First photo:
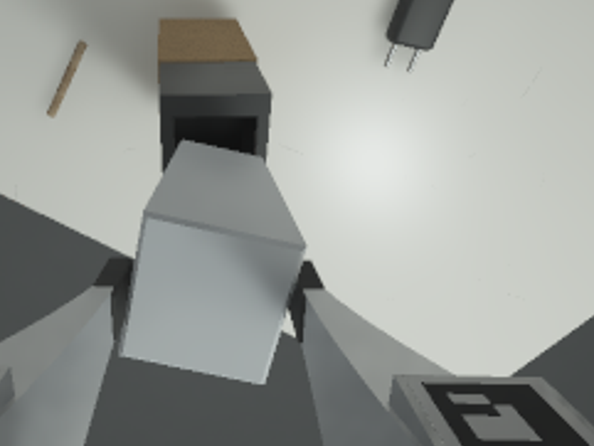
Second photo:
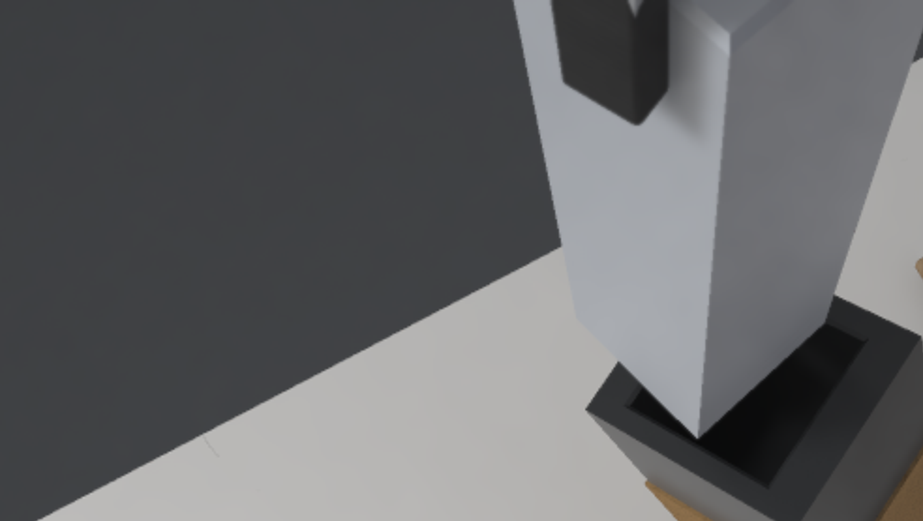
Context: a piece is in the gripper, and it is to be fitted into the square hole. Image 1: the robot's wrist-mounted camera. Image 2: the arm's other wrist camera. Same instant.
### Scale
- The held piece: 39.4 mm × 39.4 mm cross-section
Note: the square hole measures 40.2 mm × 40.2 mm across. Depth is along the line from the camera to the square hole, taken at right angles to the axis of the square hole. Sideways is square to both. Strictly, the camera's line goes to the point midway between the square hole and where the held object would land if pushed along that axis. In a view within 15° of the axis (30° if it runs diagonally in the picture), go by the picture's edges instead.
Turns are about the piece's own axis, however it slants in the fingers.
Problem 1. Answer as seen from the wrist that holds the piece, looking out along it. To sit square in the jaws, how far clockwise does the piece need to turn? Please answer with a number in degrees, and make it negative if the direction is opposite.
-12
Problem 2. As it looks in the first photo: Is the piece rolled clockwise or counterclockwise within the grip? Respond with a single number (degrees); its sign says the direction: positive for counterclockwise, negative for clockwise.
-12
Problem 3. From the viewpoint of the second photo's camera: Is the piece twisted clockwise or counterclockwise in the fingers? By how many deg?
12° clockwise
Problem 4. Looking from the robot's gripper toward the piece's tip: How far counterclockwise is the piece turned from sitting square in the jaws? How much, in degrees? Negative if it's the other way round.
-12
